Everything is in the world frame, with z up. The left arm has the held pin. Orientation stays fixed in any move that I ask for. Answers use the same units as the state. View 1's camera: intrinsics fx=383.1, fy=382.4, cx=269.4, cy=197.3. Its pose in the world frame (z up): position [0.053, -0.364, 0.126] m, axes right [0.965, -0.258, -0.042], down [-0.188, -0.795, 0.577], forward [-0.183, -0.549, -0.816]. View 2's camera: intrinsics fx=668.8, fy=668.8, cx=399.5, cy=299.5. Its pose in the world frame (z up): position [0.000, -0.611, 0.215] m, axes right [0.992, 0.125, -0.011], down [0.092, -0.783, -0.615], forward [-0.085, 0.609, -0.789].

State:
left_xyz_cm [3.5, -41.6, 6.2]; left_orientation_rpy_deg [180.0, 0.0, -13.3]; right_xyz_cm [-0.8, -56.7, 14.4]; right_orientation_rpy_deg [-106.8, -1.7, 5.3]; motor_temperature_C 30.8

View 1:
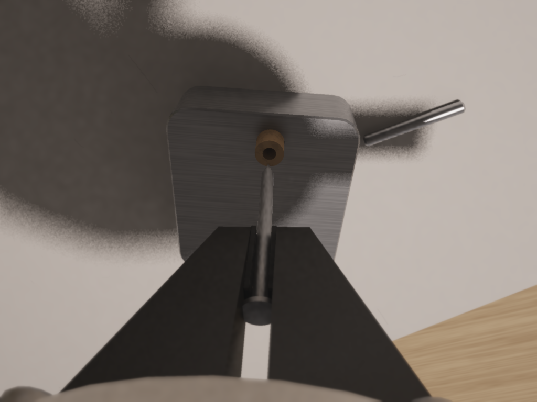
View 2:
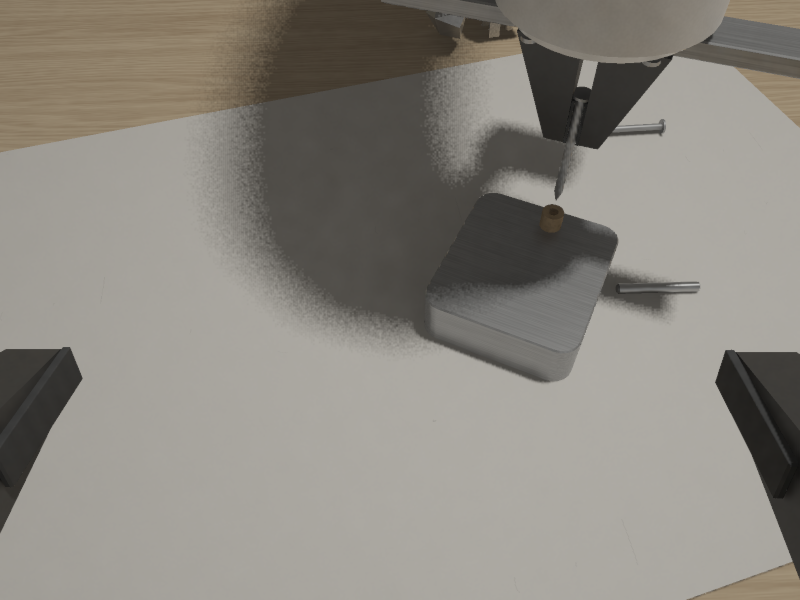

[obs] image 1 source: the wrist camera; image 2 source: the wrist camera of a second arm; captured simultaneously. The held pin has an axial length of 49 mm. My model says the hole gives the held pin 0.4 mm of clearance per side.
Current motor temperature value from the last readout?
30.8 C

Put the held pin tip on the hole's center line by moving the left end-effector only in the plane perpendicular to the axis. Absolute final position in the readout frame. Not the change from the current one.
[3.5, -41.6, 6.2]
